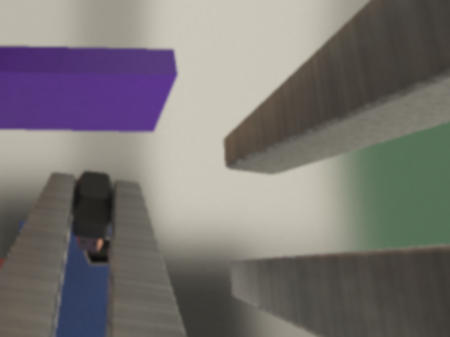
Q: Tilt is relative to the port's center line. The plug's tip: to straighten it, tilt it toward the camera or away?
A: Away, by 3.9°.
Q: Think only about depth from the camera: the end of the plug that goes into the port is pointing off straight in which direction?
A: Toward the camera
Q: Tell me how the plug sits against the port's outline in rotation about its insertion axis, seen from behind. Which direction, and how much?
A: Clockwise, 7.8 degrees
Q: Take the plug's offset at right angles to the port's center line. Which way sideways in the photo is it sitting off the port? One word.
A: left
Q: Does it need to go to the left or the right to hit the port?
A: right
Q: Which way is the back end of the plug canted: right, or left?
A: It's canted left.
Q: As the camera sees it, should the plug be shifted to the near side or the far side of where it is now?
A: the far side
